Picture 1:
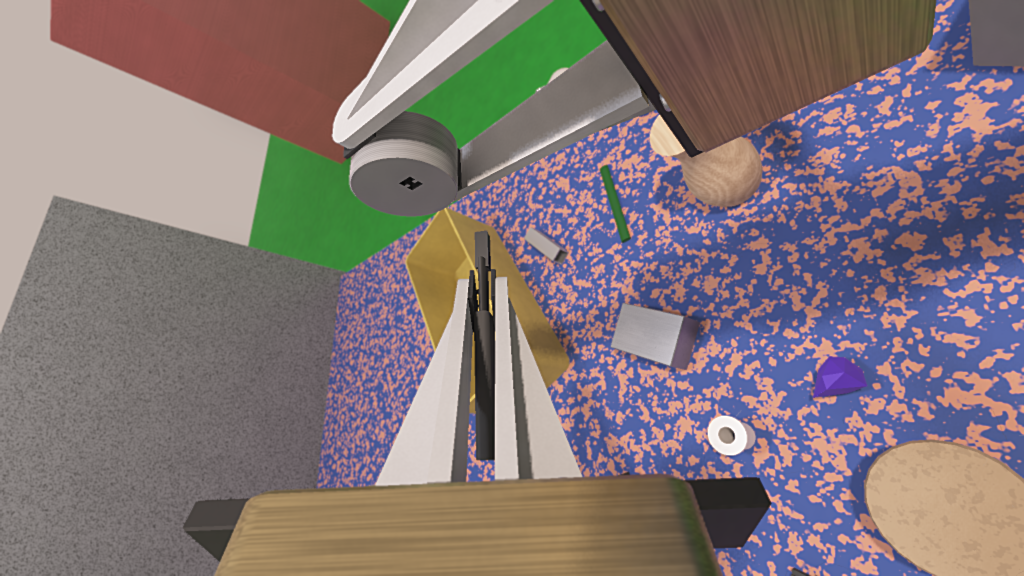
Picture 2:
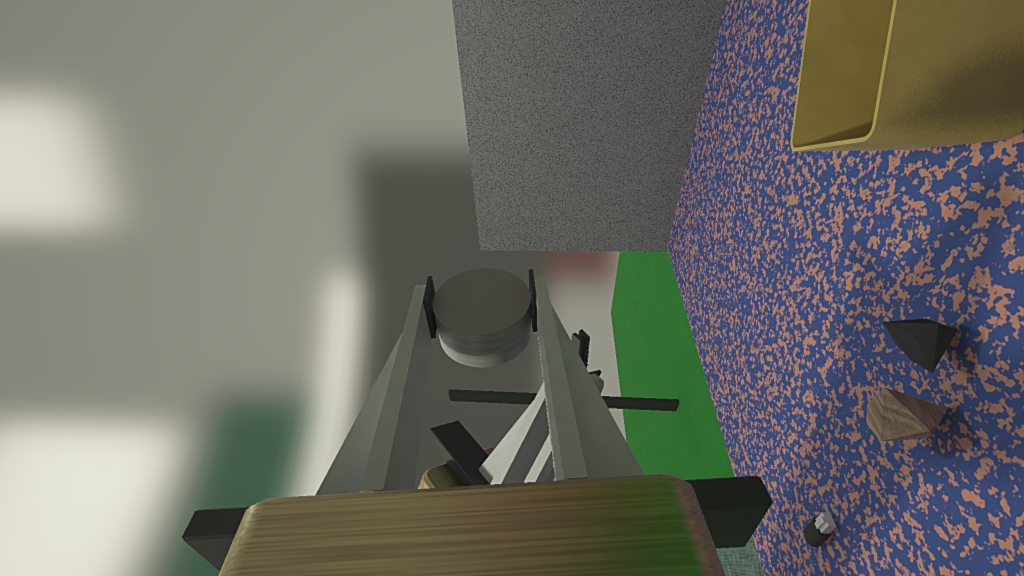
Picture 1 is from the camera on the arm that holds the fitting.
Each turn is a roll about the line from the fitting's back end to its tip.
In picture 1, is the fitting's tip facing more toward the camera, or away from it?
Away
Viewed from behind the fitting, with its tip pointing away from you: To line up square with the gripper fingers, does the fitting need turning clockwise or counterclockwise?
Clockwise
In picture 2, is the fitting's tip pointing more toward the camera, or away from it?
Toward
